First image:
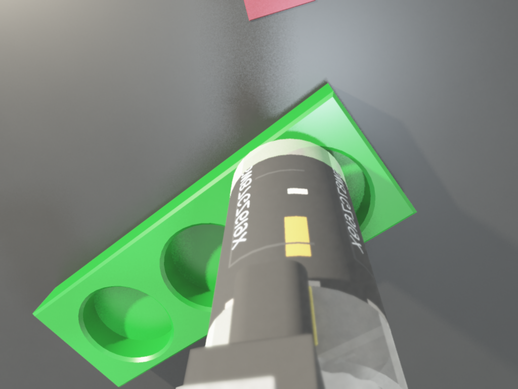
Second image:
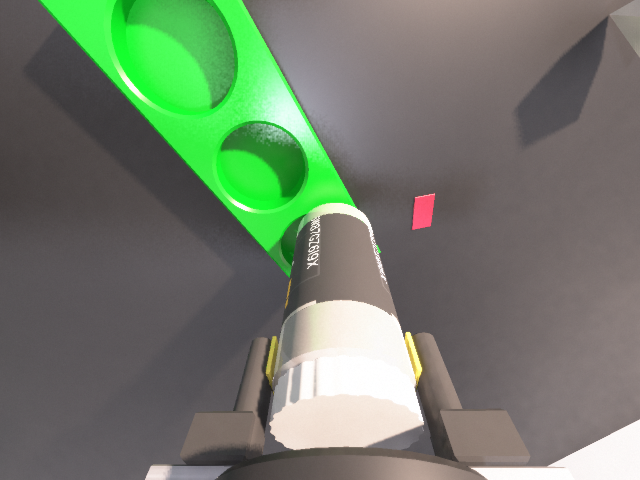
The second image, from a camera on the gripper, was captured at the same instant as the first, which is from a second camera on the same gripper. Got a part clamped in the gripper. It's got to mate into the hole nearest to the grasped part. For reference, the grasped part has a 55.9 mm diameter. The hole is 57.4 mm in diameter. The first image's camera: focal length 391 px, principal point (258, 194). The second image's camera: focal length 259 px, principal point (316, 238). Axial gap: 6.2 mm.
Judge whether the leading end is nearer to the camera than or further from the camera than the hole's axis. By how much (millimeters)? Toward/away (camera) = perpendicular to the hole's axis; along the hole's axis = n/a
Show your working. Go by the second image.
The second image: leading end at (334, 235), hole at (317, 246)
The first image: leading end at (288, 188), hole at (315, 202)
Let g be the gap along the axis, d the offset away from the second image's camera, and s the offset to the right in the second image
s ≈ 15.5 mm
In the second image it looks -4.7 mm out along the axis: 0.58 g + 0.81 d - 0.05 s = -4.7
In the first image it looks -12.3 mm across the axis (right is positive): 0.98 d - 0.22 s = -12.3
Solving: g = 5.9 mm, d = -9.1 mm
Final answer: nearer, 9.1 mm
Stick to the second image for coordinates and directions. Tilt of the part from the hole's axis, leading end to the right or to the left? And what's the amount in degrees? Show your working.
Leading end at (334, 235)
50 mm back along its center line: (336, 280)
If it were straight, that would be at (351, 278)
The difference has a component of 14.4 px to the left
At about 1.68 px/mm, that's 14.4 / 1.68 = 8.6 mm
Its tail end leans asin(8.6 / 50) = 10° that way, so its leading end points to the right
Final answer: right, 10°
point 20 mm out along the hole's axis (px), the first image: (318, 220)
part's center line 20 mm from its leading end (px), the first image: (289, 211)
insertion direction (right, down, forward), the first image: [0.07, -0.40, 0.92]
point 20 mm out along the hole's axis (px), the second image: (321, 261)
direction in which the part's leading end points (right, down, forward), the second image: [0.03, -0.55, 0.84]
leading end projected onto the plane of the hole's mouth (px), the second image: (332, 231)
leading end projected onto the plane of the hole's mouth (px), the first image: (288, 183)
